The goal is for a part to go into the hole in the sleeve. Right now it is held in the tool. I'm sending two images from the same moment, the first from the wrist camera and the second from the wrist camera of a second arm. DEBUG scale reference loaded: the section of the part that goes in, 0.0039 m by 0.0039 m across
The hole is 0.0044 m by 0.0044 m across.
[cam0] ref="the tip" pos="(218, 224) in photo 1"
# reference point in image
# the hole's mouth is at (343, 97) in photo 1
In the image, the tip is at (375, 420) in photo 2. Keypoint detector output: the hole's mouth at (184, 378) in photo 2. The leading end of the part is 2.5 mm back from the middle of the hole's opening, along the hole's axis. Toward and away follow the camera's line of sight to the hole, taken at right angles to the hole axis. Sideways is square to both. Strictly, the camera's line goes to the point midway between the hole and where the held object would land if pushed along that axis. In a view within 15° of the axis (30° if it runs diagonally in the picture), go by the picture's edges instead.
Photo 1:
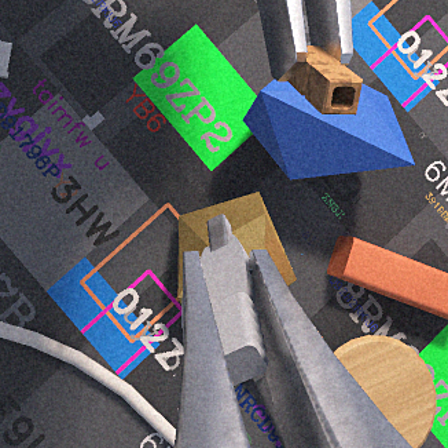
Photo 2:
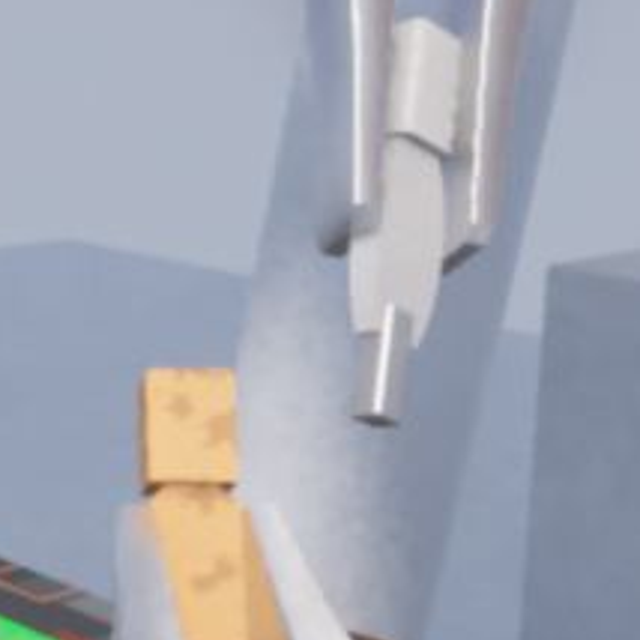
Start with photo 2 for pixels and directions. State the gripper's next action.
Swing the part's tail end 11 deg left and 4 deg closer to the camera, pivoting on its tip. Roll it 36 deg clockwise, as seen from its tail end. Shift the part 0.0167 m left and 0.0295 m closer to the camera. Then guide it straight in.
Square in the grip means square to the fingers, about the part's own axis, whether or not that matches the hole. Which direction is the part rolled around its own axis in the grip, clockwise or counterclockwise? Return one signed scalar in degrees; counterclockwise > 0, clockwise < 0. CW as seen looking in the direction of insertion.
30
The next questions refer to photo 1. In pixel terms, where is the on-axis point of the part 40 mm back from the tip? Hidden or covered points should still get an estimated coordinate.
(238, 356)
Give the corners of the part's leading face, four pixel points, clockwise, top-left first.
(205, 220), (222, 212), (232, 227), (214, 235)
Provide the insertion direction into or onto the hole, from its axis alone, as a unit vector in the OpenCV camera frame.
[-0.16, -0.38, 0.91]
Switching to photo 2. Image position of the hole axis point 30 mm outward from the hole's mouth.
(171, 50)
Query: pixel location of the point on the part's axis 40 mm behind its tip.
(420, 57)
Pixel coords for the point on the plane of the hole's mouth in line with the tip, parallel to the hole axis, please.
(377, 446)
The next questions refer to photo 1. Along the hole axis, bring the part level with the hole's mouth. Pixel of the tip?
(215, 218)
